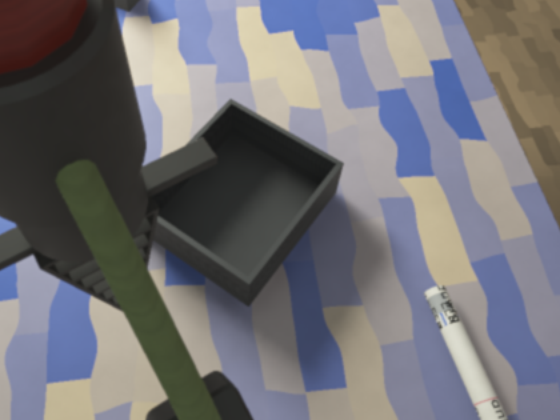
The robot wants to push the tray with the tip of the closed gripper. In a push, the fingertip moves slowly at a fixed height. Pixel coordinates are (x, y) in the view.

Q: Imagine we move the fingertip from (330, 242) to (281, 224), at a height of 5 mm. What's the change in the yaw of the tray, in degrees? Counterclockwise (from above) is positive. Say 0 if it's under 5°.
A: 0

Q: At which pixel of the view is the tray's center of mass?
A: (239, 201)
